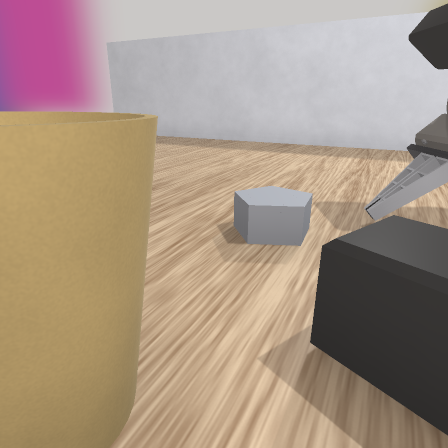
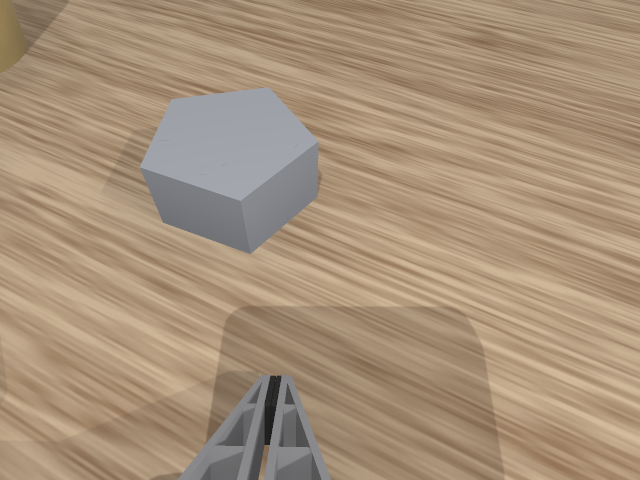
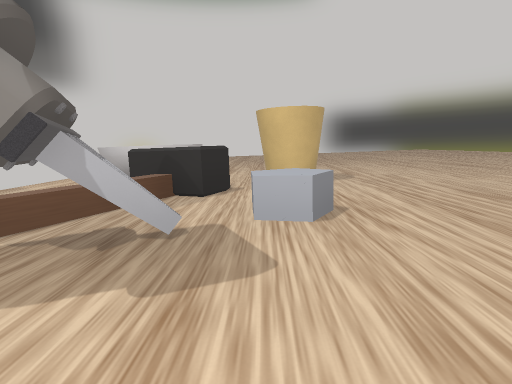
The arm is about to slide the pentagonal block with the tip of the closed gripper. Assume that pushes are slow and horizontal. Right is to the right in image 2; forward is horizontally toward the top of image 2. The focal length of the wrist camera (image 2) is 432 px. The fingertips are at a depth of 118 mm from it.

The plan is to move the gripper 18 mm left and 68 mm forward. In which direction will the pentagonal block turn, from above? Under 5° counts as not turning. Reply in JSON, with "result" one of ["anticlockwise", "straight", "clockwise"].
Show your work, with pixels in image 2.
The push goes from [276, 393] to [239, 205].
In image 2, it goes mostly up.
The center of mass is at [234, 165]. Projected to the push's height, it's at [236, 177].
The push's line passes through the center of mass.
Pushing up, through the center of mass, slides it with almost no turn.
Answer: {"result": "straight"}
